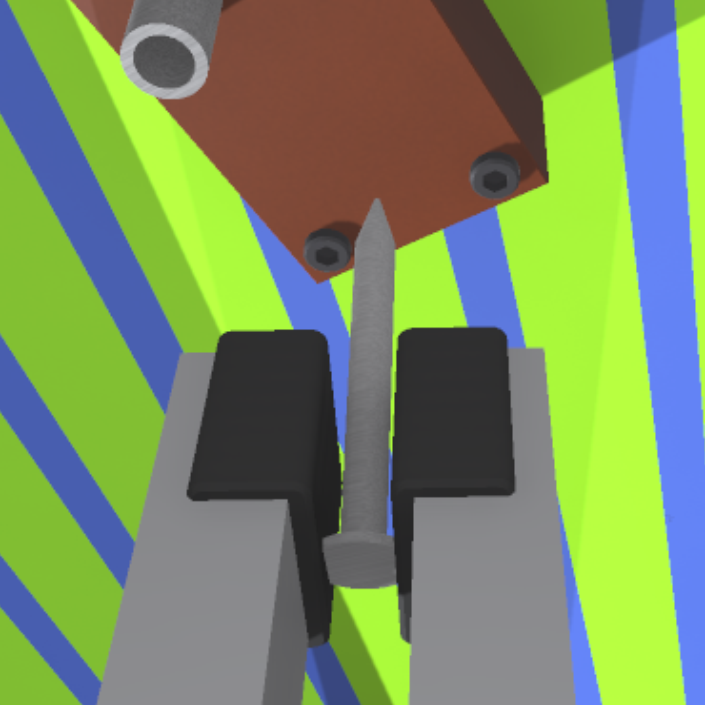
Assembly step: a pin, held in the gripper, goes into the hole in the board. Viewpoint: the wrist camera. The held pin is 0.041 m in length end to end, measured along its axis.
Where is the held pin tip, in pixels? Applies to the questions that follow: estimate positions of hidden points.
[377, 200]
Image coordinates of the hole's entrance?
[164, 62]
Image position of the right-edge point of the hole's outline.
[195, 68]
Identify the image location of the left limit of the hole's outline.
[133, 56]
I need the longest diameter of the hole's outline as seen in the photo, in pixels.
64 px
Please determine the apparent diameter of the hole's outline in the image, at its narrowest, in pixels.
51 px
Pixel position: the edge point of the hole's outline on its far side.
[162, 88]
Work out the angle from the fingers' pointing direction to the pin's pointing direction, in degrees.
14.9°
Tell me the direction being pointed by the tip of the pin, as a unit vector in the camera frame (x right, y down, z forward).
[0.00, -0.85, 0.53]
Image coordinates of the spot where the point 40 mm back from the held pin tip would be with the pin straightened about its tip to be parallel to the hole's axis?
[359, 514]
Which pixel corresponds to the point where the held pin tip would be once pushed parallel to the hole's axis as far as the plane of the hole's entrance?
[384, 74]
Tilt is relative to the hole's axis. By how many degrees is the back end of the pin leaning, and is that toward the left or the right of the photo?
1.8°, toward the right.
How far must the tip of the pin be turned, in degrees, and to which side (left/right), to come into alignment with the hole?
1.8 degrees, right
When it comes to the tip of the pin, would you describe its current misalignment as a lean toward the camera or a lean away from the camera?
Toward
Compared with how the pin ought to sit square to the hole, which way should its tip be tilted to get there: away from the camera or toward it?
Away from the camera
